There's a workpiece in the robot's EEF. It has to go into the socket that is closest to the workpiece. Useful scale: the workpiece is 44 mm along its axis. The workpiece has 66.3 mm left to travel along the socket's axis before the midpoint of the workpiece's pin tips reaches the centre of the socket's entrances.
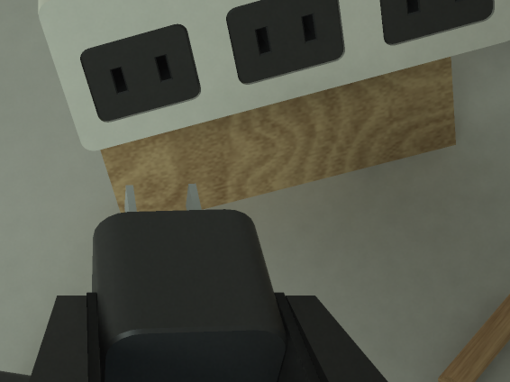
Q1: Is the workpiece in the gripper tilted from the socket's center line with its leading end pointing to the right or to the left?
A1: right
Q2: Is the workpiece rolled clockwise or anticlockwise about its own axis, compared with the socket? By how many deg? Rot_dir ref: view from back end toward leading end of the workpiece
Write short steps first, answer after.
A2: Across its leading end, its midline runs from (125, 195) to (194, 193)
Matched to the socket, that would run from (125, 202) to (193, 186)
So it's rolled about 16° clockwise
Answer: clockwise, 16°
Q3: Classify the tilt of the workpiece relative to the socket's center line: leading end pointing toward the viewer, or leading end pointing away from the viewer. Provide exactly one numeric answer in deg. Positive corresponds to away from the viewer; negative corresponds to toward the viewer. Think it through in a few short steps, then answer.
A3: If it were straight, the workpiece would be seen about 36° from end-on
It's seen about 45° from end-on
Its back end leans 45 - 36 = 9° away from the viewer, so its leading end points toward the viewer
Answer: -9
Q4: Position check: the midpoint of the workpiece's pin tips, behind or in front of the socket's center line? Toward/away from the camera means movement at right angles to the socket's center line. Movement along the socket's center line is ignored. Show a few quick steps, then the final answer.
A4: Leading end at (159, 194), socket at (141, 74)
Gap along the axis ≈ 66.3 mm
Pushed straight in, it lands at (128, 55)
Its miss has a component of 22.3 px toward the viewer
Scale that way ≈ 3.25 px/mm
Offset = 22.3 / 3.25 = 6.9 mm
Answer: in front
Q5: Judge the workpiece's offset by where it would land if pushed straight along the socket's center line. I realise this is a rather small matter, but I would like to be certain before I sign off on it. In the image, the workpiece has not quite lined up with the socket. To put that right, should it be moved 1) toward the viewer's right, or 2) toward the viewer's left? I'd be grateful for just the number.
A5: 1
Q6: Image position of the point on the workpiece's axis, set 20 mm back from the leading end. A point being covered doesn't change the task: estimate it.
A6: (172, 269)
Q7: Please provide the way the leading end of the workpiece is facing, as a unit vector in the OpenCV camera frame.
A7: [-0.04, -0.64, 0.77]
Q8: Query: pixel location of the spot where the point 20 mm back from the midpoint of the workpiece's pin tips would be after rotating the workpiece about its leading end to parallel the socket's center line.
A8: (173, 256)
